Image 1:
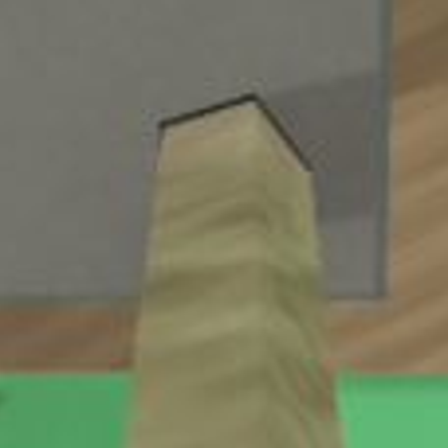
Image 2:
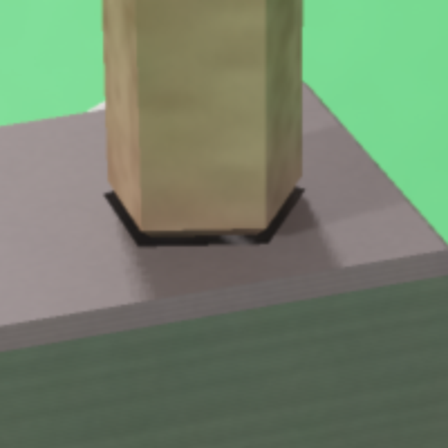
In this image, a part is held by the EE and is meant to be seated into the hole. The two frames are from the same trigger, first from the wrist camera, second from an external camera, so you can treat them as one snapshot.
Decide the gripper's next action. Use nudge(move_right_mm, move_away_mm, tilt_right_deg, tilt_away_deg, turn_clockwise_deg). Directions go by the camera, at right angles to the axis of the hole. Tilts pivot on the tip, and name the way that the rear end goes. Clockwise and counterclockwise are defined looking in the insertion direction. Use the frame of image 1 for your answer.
nudge(-0.1, 0.0, 0, 0, 0)
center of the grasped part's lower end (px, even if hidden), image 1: [228, 169]
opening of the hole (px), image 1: [228, 168]
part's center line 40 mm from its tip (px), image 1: [226, 384]
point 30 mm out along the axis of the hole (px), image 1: [226, 317]
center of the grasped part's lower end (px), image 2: [204, 203]
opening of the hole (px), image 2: [203, 206]
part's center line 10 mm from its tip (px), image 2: [202, 71]
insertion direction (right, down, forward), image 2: [0.07, 0.83, 0.55]
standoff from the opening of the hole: 0.2 mm
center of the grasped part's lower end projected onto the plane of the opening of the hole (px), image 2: [204, 206]
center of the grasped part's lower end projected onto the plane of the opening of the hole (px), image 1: [228, 168]
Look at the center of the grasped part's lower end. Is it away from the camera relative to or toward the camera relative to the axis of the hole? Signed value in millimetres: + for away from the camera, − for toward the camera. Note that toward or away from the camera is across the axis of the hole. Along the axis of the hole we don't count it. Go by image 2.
0.0
